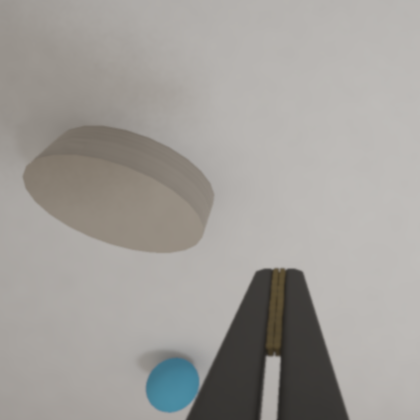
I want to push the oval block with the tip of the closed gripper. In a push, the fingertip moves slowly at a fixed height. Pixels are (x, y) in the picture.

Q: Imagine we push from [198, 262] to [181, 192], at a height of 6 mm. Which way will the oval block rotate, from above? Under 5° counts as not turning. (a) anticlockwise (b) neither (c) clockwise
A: a
